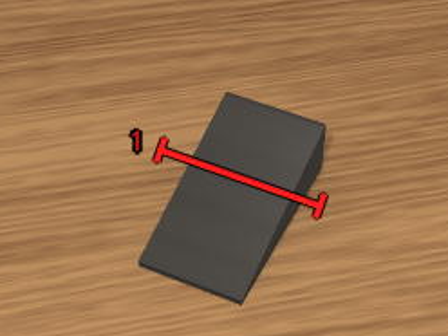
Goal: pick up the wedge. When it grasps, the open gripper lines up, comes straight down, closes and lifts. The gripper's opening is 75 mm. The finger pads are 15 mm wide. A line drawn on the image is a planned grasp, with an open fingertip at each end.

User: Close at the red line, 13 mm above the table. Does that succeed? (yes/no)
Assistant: yes
